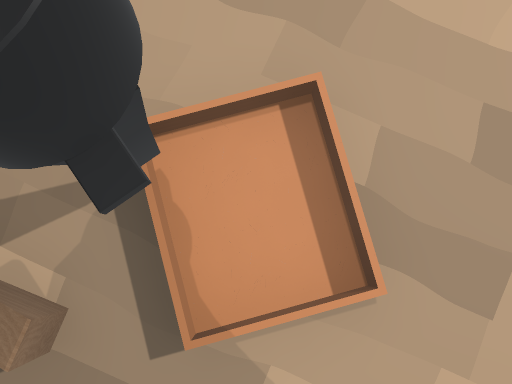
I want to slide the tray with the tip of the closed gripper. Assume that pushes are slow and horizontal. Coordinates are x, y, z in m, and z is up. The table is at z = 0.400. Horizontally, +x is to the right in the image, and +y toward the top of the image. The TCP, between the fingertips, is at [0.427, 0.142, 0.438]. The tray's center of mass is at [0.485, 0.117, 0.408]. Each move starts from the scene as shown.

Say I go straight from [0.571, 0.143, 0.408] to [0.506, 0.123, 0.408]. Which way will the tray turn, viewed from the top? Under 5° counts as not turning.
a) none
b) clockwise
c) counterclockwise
a

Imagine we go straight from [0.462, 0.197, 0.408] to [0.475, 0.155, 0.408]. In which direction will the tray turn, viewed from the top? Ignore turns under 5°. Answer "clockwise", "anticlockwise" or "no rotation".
no rotation

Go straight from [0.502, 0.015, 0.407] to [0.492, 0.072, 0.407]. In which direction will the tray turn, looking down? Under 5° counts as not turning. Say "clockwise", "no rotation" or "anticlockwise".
no rotation
